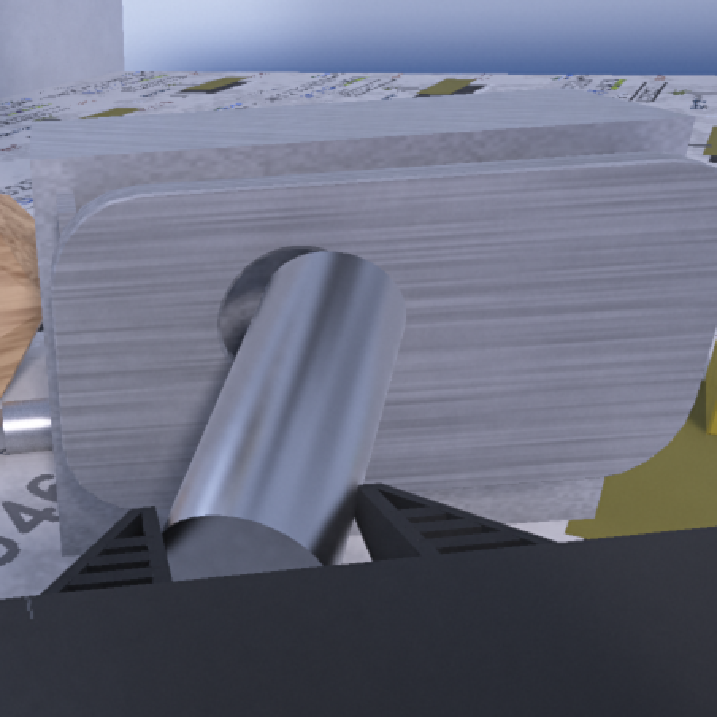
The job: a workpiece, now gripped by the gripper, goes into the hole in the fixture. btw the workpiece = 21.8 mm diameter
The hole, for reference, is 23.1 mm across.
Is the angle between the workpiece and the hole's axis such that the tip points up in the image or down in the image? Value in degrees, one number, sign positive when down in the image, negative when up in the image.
-20
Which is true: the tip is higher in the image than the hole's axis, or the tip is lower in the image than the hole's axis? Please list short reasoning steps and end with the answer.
Tip at (332, 312), hole at (291, 320)
Gap along the axis ≈ 8.2 mm
Pushed straight in, it lands at (318, 295)
Its miss has a component of 24.5 px up in the image
Scale that way ≈ 5.98 px/mm
Offset = 24.5 / 5.98 = 4.1 mm
Answer: Higher
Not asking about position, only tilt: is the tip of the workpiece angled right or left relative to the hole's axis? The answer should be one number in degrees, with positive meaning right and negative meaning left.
24
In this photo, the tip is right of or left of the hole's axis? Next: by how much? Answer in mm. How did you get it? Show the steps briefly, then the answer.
Tip at (332, 312), hole at (291, 320)
Gap along the axis ≈ 8.2 mm
Pushed straight in, it lands at (318, 295)
Its miss has a component of 23.7 px right
Scale that way ≈ 6.09 px/mm
Offset = 23.7 / 6.09 = 3.9 mm
Answer: Right, 3.9 mm
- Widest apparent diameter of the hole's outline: 146 px
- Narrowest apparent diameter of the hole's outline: 128 px
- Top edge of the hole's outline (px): (299, 250)
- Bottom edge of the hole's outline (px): (284, 385)
